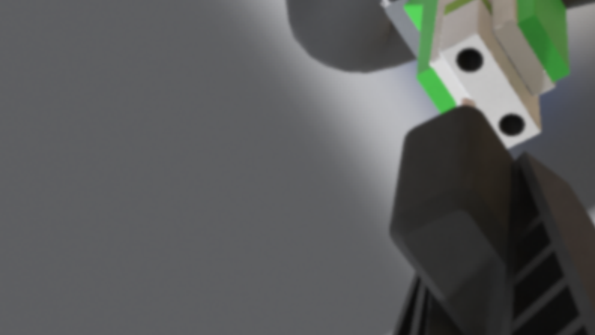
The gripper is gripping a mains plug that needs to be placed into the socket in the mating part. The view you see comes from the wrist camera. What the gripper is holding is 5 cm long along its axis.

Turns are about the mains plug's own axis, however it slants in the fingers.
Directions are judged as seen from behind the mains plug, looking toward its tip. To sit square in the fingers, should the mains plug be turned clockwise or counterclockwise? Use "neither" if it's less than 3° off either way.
counterclockwise
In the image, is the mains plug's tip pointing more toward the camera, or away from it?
away
